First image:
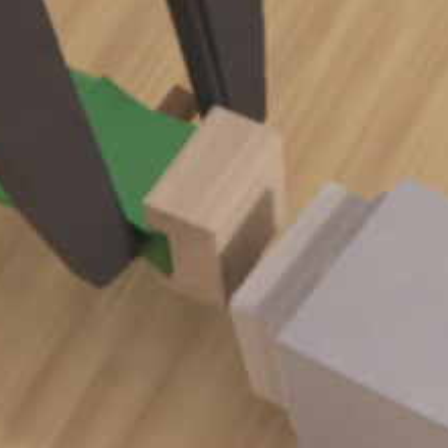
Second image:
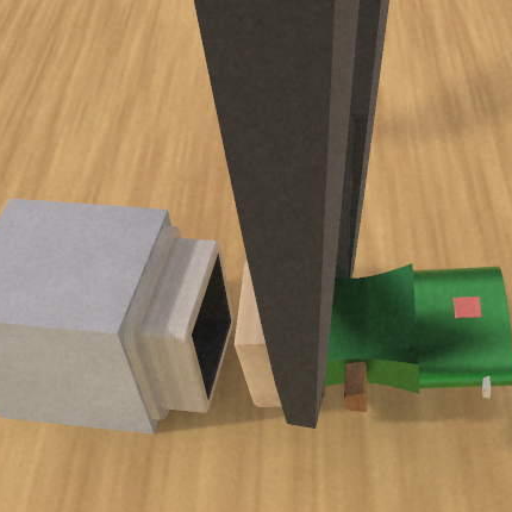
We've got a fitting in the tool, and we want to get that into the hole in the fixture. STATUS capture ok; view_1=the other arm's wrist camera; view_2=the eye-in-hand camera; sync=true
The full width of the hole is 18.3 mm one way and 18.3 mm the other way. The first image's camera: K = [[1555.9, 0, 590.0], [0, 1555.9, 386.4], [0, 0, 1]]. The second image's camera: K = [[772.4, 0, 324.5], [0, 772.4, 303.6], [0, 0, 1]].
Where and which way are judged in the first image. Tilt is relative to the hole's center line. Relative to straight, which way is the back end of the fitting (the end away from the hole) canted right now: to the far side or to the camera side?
Camera side
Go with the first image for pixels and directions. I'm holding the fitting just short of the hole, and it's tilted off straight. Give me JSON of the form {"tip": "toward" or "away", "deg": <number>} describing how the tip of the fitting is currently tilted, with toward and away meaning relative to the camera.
{"tip": "away", "deg": 7}
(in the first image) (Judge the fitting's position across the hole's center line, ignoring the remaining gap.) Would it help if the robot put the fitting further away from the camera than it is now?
Yes
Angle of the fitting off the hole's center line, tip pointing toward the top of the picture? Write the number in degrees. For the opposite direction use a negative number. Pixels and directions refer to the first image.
3
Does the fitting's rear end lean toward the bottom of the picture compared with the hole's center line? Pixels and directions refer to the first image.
yes
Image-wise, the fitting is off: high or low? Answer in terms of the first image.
High
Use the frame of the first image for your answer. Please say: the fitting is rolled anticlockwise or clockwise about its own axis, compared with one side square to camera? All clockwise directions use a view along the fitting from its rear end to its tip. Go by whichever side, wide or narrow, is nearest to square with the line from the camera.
anticlockwise
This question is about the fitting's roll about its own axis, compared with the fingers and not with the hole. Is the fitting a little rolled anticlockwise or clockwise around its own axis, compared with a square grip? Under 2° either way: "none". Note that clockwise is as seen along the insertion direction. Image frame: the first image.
anticlockwise
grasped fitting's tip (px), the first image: x=253, y=224
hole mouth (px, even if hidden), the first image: x=289, y=287
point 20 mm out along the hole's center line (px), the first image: x=165, y=226
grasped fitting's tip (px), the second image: x=249, y=333
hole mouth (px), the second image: x=213, y=327
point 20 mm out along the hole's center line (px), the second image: x=324, y=337
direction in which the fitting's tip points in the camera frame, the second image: [-0.99, 0.04, 0.10]
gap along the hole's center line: 8 mm
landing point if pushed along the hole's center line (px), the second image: x=204, y=329
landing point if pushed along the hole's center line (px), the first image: x=302, y=248
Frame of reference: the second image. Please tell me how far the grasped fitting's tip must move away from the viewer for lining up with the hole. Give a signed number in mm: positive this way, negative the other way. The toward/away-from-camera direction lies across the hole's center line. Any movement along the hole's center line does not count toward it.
6
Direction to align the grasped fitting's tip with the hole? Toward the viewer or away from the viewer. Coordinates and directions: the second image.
away
